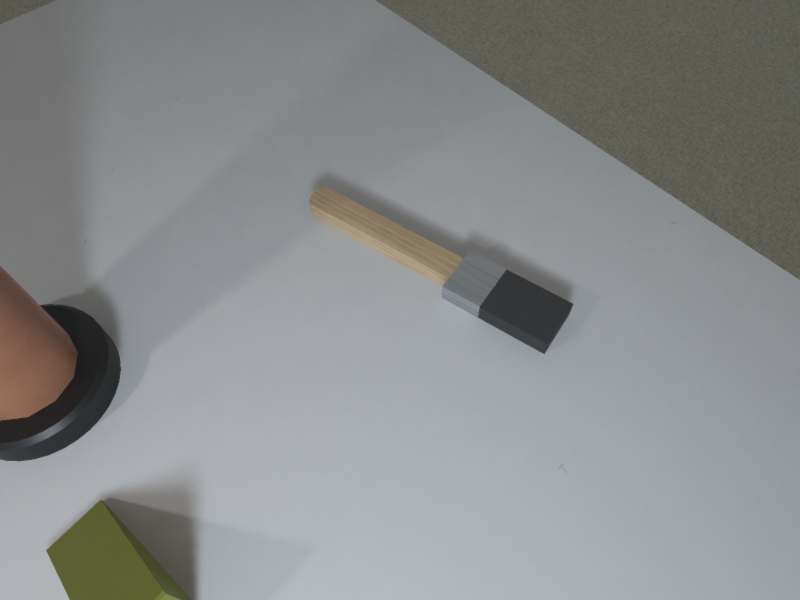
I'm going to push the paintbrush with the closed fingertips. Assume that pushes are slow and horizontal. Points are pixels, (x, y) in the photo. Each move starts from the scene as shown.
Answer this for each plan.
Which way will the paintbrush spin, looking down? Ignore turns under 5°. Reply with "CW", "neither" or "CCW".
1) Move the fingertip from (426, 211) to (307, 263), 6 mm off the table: CCW
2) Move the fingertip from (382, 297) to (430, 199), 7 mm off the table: CW
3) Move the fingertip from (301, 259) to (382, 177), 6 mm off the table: CW
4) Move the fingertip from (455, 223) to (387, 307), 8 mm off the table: CCW
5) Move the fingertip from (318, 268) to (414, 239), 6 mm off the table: CW
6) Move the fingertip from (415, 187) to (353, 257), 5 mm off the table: CCW
